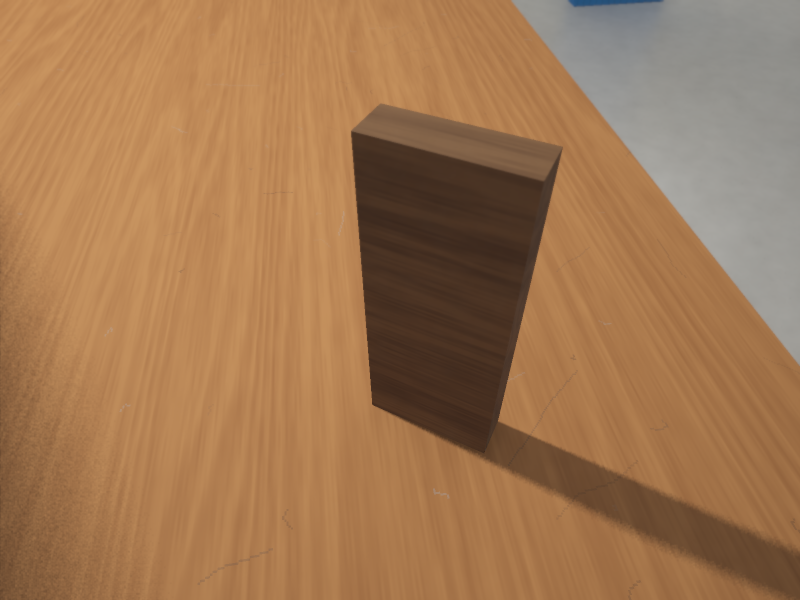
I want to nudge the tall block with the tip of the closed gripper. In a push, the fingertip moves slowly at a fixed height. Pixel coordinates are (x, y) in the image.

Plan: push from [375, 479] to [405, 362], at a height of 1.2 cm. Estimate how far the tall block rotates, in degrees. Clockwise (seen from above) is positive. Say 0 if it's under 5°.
43
